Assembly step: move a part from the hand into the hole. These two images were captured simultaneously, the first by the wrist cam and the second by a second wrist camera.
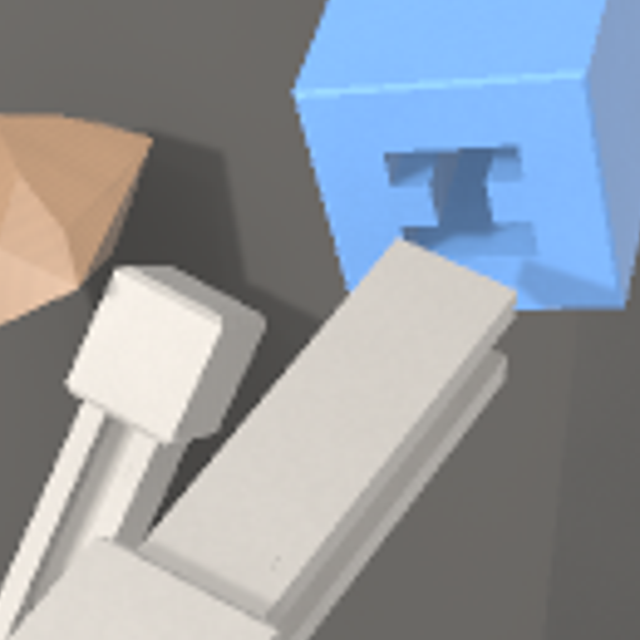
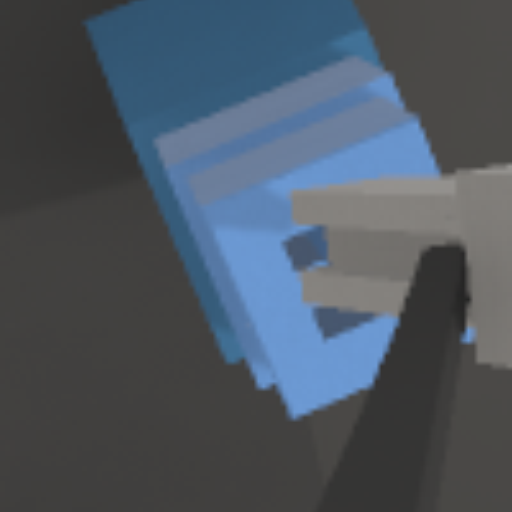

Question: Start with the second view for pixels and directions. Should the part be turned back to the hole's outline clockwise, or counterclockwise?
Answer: counterclockwise

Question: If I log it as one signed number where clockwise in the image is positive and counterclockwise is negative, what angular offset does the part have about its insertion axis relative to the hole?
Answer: 17°

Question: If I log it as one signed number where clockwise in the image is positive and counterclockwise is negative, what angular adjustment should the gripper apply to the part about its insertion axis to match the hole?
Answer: -17°

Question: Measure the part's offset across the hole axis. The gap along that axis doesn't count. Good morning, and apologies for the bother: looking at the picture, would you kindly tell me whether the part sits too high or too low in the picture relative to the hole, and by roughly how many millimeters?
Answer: Too high, by 4.6 mm

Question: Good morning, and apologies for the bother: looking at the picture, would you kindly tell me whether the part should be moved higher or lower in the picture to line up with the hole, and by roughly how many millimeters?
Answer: Lower, by 4.6 mm

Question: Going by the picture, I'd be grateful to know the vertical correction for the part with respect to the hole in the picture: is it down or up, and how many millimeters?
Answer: Down, 4.6 mm

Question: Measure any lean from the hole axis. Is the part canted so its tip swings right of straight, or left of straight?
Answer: Left

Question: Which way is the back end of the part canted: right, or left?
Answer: It's canted right.

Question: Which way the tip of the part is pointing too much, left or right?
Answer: It points too much to the left.

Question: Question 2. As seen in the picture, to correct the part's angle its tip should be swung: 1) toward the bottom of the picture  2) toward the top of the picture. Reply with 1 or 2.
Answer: 2

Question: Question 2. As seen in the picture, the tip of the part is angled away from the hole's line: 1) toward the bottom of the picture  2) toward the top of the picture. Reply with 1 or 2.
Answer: 1

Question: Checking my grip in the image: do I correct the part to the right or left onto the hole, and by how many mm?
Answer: Right, 1.7 mm

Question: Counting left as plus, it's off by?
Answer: 1.7 mm
